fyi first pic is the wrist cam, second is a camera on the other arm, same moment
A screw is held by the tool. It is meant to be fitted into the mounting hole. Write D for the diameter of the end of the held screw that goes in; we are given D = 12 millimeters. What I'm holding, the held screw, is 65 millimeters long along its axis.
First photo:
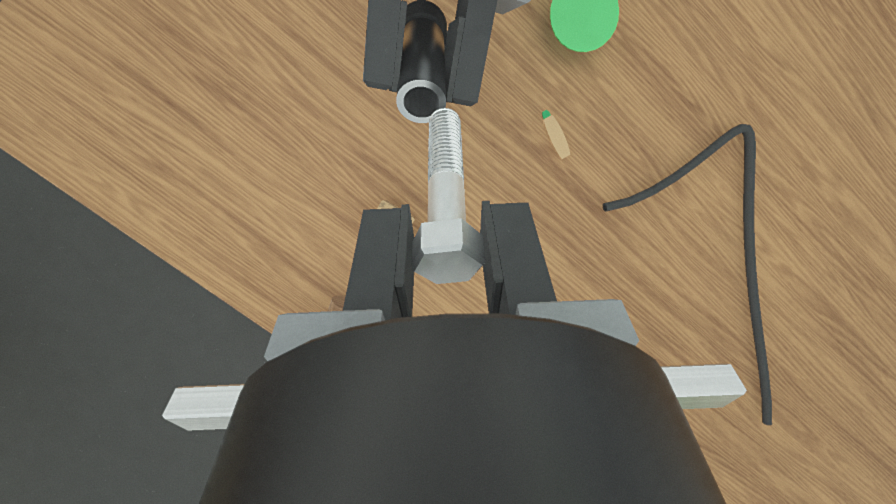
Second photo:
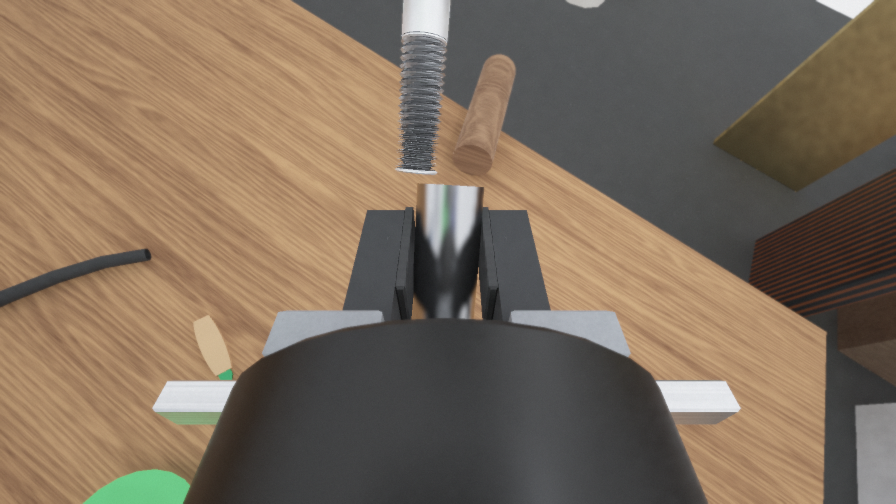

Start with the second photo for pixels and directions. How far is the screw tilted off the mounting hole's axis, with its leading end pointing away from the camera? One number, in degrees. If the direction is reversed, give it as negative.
4

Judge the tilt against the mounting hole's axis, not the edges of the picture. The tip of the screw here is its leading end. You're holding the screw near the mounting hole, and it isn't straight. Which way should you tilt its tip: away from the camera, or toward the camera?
toward

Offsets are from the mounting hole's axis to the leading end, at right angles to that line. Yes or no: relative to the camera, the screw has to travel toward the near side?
Yes

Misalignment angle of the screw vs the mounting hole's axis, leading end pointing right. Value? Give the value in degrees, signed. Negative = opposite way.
-1
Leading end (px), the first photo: (444, 121)
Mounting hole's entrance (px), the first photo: (421, 102)
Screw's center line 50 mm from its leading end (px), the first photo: (446, 225)
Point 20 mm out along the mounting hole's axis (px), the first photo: (420, 141)
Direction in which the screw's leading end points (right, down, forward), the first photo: [-0.02, -0.83, 0.56]
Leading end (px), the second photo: (416, 172)
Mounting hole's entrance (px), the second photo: (450, 185)
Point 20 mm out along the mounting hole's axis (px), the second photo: (455, 107)
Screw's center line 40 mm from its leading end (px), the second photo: (426, 9)
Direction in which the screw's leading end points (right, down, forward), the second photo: [-0.09, 0.96, 0.26]
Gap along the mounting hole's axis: 3 mm
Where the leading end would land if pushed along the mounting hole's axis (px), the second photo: (415, 183)
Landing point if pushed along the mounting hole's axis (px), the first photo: (444, 116)

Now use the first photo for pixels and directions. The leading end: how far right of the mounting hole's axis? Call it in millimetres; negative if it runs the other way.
9

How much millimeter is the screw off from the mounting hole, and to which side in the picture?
9 mm to the right
